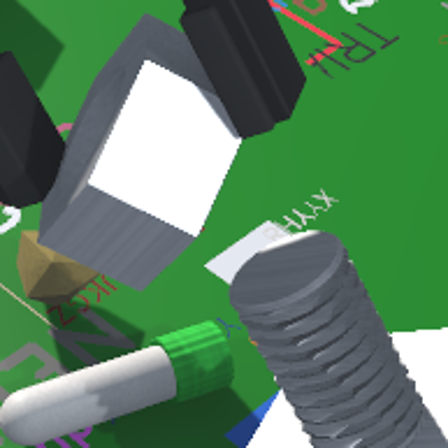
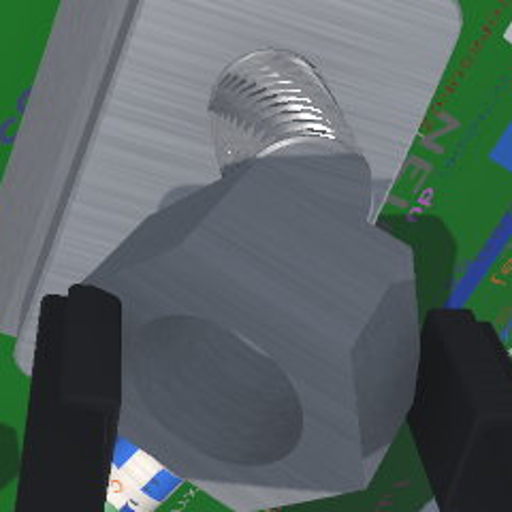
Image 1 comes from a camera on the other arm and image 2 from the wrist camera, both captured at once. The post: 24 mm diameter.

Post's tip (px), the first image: [283, 267]
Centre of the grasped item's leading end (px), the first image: [194, 178]
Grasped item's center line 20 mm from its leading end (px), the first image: [93, 127]
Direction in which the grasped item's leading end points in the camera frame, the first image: [0.86, 0.42, 0.29]
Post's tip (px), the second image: [303, 205]
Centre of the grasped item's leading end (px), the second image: [284, 298]
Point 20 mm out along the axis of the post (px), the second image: [326, 272]
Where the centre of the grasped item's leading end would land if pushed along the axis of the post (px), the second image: [263, 215]
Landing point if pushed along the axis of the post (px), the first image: [251, 282]
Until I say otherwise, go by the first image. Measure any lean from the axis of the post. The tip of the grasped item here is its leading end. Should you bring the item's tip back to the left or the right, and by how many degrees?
The left, 33°
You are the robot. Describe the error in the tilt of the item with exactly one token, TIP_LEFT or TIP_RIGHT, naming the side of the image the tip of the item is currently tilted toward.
TIP_RIGHT
